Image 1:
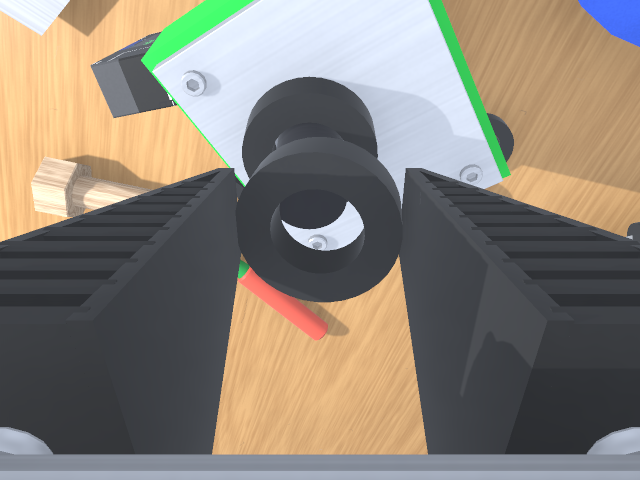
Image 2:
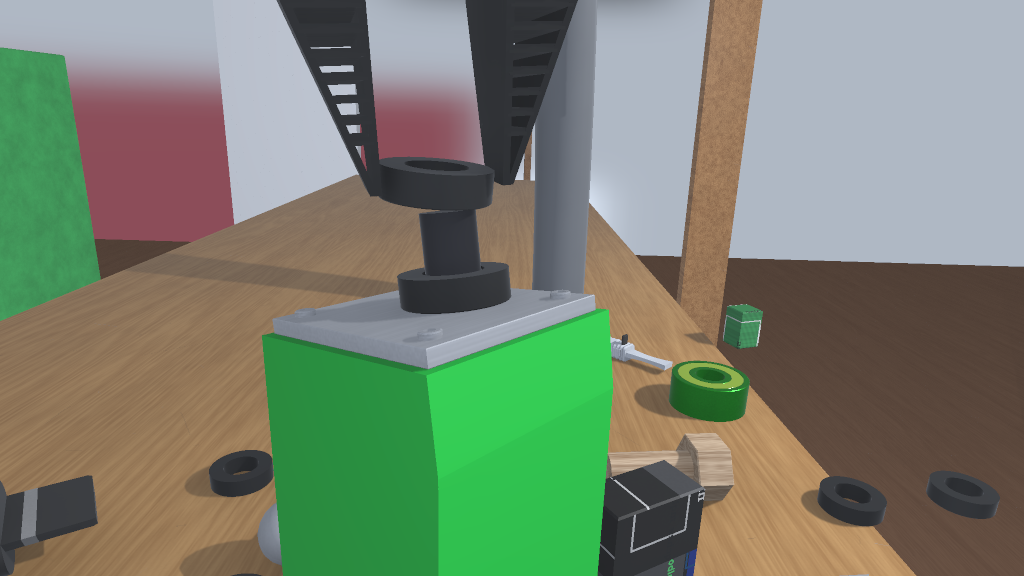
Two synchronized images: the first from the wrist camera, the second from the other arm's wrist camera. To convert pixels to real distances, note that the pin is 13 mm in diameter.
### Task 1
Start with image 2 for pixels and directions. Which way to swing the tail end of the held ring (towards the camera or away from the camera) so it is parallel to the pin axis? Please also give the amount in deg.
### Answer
away, 10 deg
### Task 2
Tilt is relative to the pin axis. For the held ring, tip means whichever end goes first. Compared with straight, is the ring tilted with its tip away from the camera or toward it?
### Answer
It's tilted with its tip away from the camera.
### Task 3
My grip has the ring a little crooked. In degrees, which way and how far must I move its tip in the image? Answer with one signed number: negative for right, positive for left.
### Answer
-9°
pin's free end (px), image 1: (308, 199)
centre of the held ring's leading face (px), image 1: (322, 212)
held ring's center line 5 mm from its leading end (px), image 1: (318, 226)
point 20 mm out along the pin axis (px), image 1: (306, 283)
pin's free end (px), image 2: (447, 211)
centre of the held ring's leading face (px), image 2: (435, 198)
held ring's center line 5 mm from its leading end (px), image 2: (436, 176)
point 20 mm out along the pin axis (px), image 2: (438, 120)
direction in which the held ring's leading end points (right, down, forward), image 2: [-0.09, 0.94, 0.32]
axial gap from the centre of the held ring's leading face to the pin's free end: 3.1 mm
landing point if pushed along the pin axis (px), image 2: (436, 212)
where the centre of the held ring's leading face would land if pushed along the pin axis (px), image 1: (322, 201)
